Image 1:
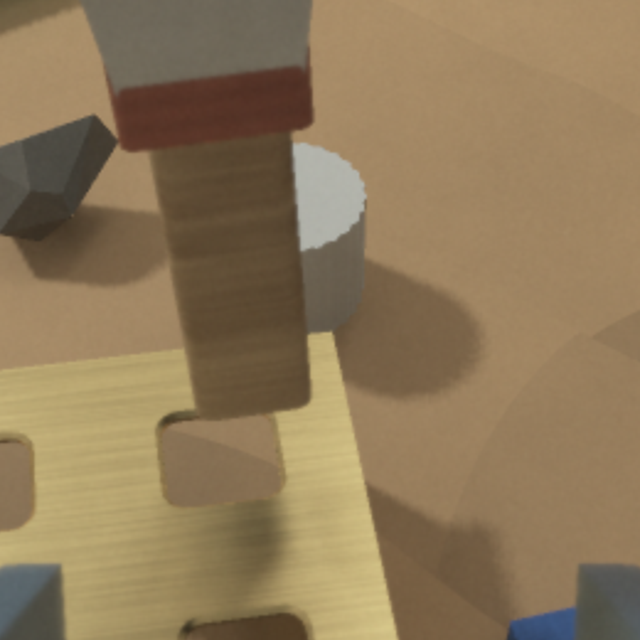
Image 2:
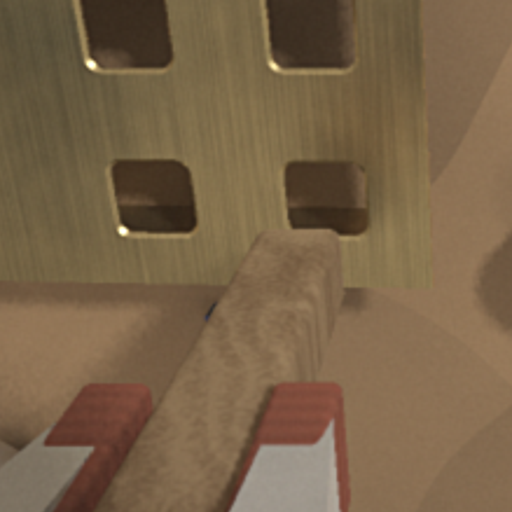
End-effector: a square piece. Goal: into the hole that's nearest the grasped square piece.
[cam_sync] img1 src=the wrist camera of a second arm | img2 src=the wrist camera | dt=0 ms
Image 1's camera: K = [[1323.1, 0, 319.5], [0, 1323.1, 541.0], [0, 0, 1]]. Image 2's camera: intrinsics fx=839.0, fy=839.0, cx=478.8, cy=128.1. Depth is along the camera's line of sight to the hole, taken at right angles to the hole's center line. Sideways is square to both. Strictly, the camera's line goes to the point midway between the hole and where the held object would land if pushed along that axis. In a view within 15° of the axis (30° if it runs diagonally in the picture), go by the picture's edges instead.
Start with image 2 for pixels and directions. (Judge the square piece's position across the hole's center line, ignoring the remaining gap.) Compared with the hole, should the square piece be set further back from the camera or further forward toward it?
Further forward
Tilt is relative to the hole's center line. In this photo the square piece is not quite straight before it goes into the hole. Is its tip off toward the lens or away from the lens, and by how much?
Away from the lens, 3°
